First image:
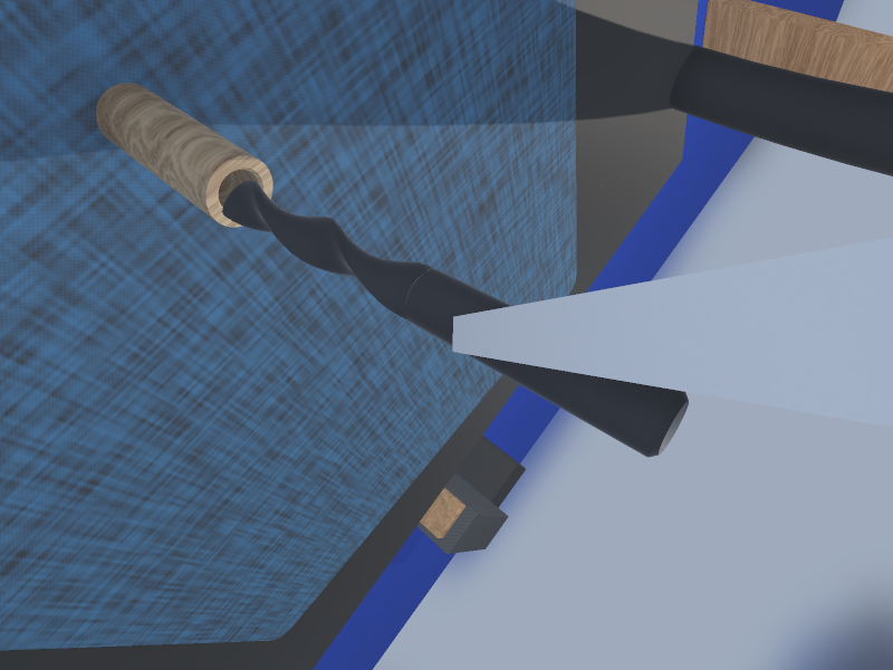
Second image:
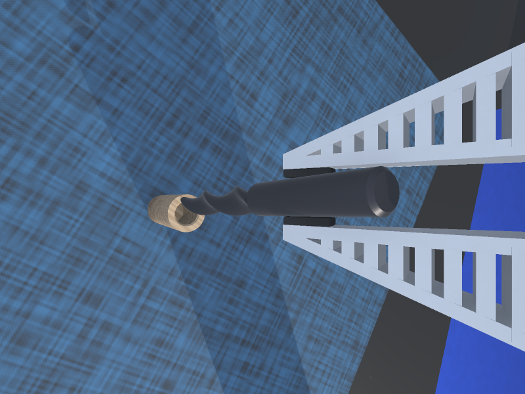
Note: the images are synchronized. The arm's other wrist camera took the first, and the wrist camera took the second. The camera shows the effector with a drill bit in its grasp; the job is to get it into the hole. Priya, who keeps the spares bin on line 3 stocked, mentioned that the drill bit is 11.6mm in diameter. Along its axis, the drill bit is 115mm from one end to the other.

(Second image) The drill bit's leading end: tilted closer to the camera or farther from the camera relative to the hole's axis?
Closer
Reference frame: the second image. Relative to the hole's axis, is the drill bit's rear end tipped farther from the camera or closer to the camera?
Farther
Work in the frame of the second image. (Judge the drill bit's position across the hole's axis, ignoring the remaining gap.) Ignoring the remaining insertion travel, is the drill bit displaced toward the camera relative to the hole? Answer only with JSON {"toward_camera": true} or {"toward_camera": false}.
{"toward_camera": true}
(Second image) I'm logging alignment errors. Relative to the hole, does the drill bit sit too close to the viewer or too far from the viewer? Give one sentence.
It sits too close to the viewer.
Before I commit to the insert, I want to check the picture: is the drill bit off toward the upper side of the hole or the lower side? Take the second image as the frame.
It's off toward the upper side in the picture.
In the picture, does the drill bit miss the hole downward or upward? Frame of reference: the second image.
It misses upward in the picture.
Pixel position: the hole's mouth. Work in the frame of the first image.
(240, 192)
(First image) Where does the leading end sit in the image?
(238, 198)
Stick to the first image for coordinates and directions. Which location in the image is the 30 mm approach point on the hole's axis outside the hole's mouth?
(312, 242)
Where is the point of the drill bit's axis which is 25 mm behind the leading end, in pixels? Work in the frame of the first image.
(300, 230)
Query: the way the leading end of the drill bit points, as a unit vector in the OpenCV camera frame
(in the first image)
[-0.76, -0.42, 0.50]
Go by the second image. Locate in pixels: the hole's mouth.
(186, 213)
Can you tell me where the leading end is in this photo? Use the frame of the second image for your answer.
(190, 203)
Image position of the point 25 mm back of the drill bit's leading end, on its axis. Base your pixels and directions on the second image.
(211, 202)
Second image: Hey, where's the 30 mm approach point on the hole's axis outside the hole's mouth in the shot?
(205, 216)
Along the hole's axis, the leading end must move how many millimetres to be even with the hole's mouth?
6 mm
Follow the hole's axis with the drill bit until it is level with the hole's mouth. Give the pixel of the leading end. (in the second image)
(186, 203)
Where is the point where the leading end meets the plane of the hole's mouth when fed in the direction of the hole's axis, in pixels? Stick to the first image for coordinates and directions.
(224, 188)
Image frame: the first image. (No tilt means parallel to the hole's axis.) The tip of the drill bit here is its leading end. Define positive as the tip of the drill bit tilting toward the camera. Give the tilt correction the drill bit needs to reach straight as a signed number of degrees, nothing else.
4
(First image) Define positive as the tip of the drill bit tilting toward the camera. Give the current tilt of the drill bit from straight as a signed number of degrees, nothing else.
-4
